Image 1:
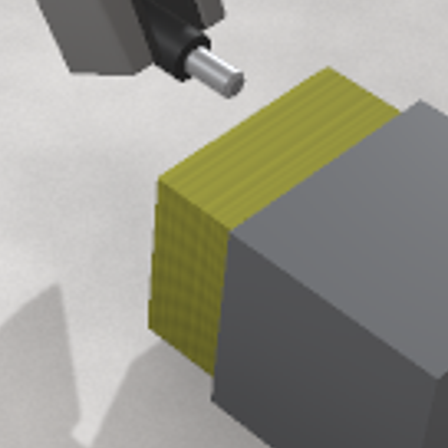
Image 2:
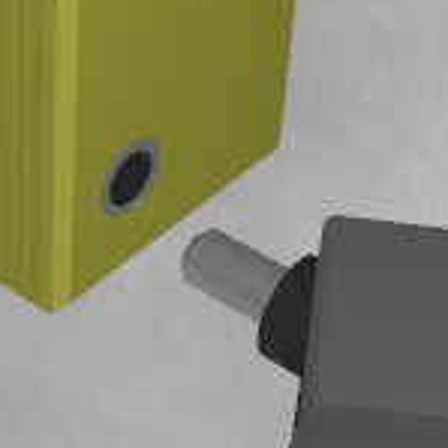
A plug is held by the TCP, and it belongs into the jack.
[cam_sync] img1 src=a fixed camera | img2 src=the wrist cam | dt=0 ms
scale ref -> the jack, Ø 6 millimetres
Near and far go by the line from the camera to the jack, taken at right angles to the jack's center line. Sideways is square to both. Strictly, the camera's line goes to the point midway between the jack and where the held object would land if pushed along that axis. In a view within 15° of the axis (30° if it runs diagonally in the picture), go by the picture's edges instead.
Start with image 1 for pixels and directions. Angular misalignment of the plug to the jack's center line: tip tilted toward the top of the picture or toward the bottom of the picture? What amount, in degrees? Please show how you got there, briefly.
Tip at (237, 87)
20 mm back along its center line: (157, 35)
If it were straight, that would be at (157, 35)
The difference has a component of 0.0 px toward the bottom of the picture
At about 5.47 px/mm, that's 0.0 / 5.47 = 0.0 mm
Its rear end leans asin(0.0 / 20) = 0° that way
=> 0 deg
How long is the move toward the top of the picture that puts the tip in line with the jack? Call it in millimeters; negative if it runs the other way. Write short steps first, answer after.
Tip at (237, 87), jack at (272, 131)
Gap along the axis ≈ 10.5 mm
Pushed straight in, it lands at (281, 116)
Its miss has a component of 17.7 px toward the top of the picture
Scale that way ≈ 5.72 px/mm
Offset = 17.7 / 5.72 = 3.1 mm
=> -3.1
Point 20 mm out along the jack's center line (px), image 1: (190, 77)
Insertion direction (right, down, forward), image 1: [0.66, 0.51, -0.55]
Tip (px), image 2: (195, 252)
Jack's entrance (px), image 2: (130, 177)
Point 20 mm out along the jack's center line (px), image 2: (295, 266)
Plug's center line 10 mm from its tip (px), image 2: (281, 300)
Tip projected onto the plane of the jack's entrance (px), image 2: (111, 205)
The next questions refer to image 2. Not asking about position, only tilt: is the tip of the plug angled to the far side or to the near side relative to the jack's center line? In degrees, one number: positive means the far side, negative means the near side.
0
